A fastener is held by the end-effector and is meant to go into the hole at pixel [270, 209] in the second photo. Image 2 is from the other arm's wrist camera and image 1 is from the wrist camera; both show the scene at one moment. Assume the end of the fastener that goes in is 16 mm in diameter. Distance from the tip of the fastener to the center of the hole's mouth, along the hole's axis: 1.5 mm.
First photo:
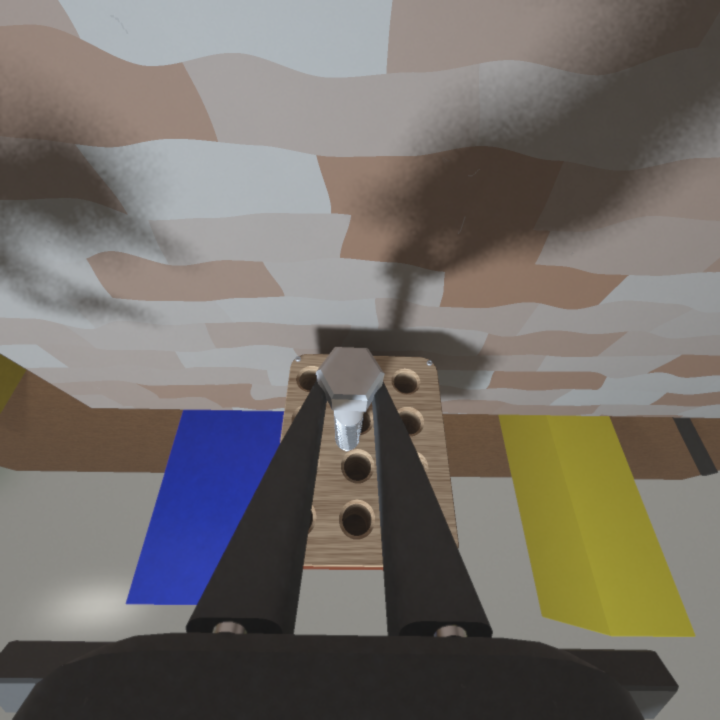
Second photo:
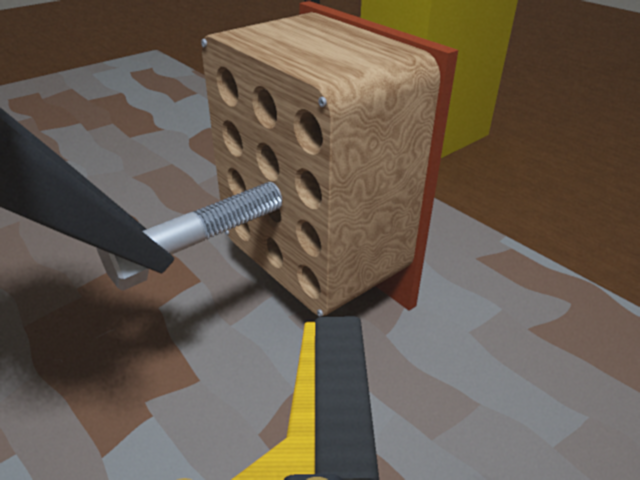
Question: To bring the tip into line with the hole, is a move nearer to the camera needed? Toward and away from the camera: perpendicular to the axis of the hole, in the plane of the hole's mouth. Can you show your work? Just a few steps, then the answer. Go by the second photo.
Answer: The second photo: tip at [274, 195], hole at [270, 209]
The first photo: tip at [347, 439], hole at [358, 420]
Let g be the gap along the axis, d the offset away from the second photo's camera, and s the offset downward in the second photo
s ≈ -6.4 mm
In the second photo it looks -5.2 mm out along the axis: 0.89 g + 0.46 d + 0.01 s = -5.2
In the first photo it looks -5.7 mm across the axis (right is positive): 0.72 d - 0.69 s = -5.7
Solving: g = 1.5 mm, d = -14.0 mm
Answer: no

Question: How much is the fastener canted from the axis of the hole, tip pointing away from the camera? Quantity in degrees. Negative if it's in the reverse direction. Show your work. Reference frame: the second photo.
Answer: If it were straight, the fastener would be seen about 62° from end-on
It's seen about 61° from end-on
Its rear end leans 62 - 61 = 1° nearer to the camera, so its tip points further from the camera
Answer: 1
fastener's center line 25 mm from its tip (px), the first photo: [348, 426]
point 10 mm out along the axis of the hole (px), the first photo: [358, 414]
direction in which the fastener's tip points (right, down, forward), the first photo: [-0.05, 0.51, 0.86]
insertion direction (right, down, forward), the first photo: [-0.04, 0.52, 0.86]
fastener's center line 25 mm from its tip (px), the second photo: [234, 211]
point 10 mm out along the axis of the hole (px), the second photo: [255, 215]
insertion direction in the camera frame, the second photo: [0.77, -0.38, 0.51]
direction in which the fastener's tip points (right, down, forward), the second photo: [0.77, -0.38, 0.51]
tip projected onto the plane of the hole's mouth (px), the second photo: [276, 194]
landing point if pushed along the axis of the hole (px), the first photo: [347, 439]

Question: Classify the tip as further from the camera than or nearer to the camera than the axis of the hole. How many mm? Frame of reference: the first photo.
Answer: 14.2 mm nearer

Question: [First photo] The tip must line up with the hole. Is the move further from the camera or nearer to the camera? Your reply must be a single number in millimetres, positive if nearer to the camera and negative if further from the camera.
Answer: -14.2

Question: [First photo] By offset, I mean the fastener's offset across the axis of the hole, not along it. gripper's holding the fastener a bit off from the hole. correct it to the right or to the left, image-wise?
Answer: to the right
